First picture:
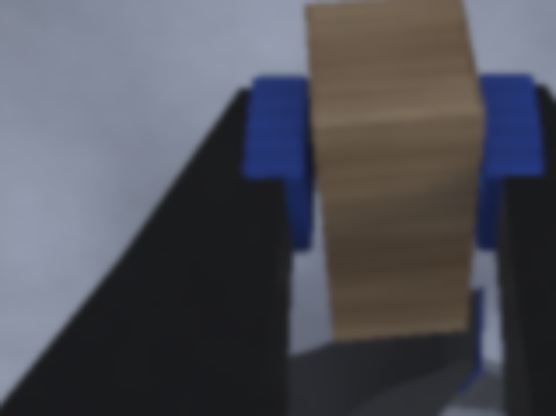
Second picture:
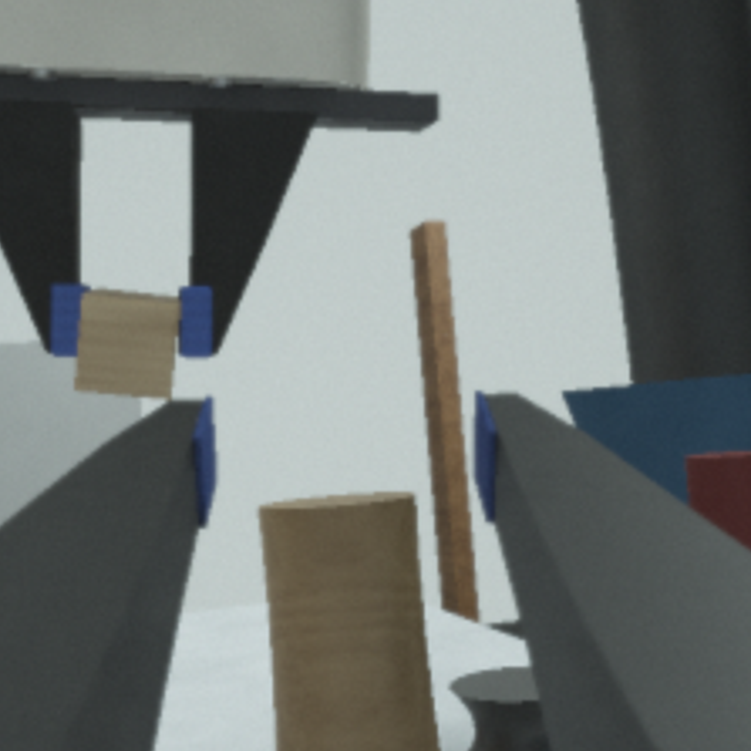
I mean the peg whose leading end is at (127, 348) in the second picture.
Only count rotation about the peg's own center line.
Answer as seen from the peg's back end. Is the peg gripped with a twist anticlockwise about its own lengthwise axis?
yes
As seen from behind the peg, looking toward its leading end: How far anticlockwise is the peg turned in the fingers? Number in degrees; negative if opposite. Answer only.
5
